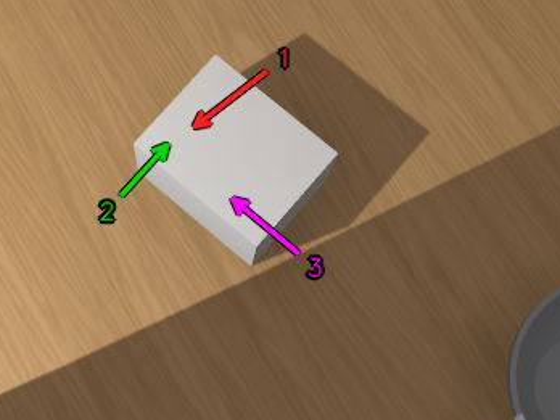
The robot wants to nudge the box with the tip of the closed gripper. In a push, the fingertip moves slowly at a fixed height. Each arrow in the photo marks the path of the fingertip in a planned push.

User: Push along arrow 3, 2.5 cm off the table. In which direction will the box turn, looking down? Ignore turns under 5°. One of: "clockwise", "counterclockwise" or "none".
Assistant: clockwise
